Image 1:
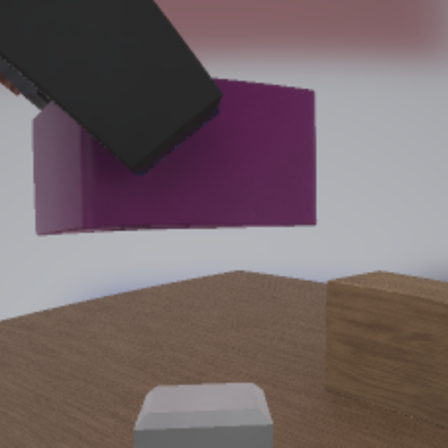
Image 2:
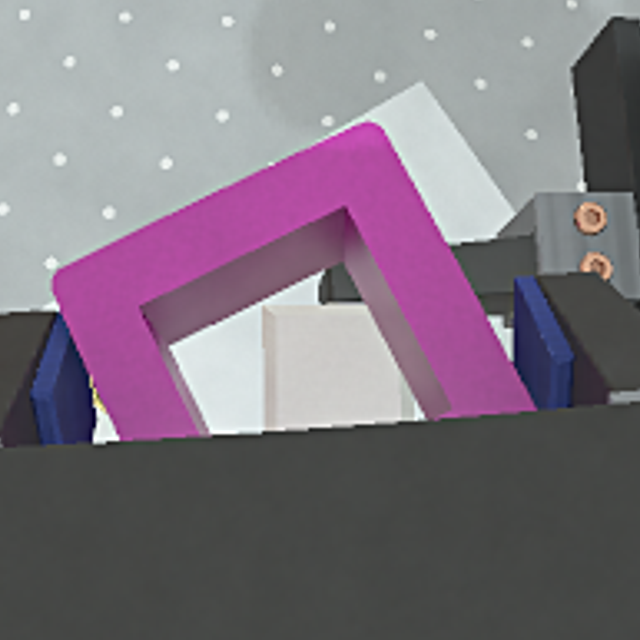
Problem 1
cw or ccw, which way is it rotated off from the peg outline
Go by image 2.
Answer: ccw
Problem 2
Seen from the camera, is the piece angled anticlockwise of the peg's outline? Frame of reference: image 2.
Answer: Yes
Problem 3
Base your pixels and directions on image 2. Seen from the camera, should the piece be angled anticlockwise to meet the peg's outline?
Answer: No
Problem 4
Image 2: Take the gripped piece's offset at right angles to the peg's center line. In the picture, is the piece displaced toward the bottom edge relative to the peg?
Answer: Yes
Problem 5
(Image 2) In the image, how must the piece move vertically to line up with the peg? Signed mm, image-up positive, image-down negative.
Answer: +5.2 mm
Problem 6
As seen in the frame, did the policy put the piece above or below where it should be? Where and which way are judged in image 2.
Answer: Below
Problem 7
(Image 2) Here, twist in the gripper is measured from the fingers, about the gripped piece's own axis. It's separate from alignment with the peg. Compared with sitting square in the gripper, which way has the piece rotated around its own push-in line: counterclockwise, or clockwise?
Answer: It has rotated counterclockwise, by 23 degrees.
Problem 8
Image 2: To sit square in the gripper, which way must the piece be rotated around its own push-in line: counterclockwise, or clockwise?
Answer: It must be rotated clockwise, by 23 degrees.
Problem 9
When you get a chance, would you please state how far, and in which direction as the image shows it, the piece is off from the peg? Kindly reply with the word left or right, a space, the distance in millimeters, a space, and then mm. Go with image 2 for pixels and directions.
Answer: left 5.0 mm
